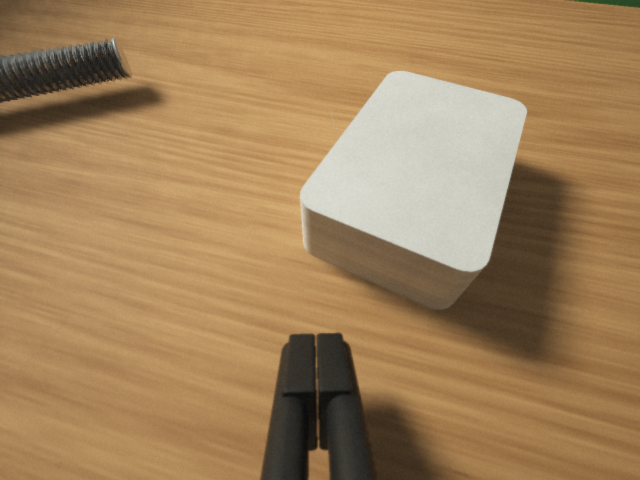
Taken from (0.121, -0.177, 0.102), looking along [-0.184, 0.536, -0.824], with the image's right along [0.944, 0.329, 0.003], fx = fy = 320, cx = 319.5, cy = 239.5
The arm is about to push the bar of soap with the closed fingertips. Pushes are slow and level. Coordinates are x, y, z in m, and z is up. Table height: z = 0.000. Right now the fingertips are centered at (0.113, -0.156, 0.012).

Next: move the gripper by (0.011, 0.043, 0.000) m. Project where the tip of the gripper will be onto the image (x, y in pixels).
(388, 245)

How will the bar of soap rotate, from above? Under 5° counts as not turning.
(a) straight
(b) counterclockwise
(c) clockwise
a

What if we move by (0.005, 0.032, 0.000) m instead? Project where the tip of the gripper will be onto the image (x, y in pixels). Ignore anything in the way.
(364, 266)

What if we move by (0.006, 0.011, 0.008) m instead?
(349, 317)
